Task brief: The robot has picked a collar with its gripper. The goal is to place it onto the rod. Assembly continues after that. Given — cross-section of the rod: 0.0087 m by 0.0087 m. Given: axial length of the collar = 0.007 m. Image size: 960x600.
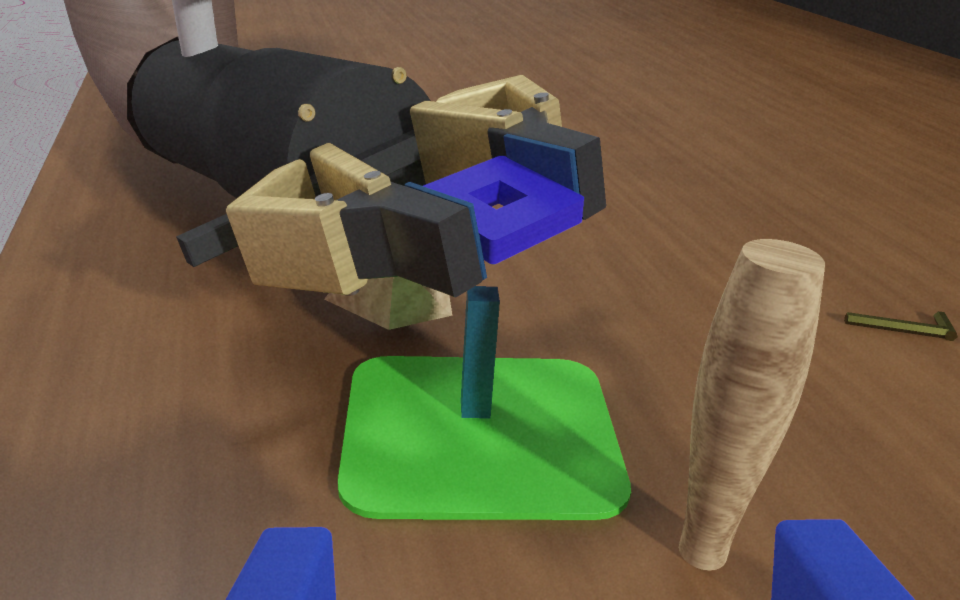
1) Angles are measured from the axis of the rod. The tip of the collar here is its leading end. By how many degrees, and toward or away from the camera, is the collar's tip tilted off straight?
7 degrees, away from the camera.
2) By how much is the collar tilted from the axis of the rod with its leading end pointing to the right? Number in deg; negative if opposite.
3
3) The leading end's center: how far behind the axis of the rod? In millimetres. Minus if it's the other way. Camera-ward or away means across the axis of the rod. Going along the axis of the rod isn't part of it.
2
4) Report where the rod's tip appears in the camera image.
x=483, y=293
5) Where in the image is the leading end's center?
x=497, y=218
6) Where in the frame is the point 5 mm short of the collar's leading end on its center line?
x=497, y=202
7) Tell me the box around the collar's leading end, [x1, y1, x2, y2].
[411, 177, 584, 266]
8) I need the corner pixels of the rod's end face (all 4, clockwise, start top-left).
x=467, y=285, x=497, y=286, x=499, y=301, x=468, y=301
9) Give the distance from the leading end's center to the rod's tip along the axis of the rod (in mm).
22
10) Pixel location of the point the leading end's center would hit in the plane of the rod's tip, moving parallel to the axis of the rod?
x=492, y=291
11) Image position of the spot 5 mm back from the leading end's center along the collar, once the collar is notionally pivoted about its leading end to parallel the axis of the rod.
x=498, y=201
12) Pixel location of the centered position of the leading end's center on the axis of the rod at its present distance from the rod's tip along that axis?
x=488, y=220
